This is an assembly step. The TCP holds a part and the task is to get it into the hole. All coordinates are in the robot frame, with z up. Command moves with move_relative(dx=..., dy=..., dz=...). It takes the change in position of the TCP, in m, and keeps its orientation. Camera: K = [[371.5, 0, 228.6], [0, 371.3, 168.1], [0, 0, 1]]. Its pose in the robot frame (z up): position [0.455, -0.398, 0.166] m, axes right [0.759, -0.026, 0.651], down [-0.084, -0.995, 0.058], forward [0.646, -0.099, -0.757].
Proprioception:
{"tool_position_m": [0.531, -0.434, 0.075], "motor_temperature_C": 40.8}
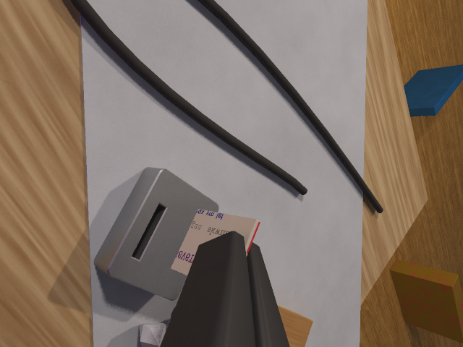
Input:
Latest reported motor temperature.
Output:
40.8 C
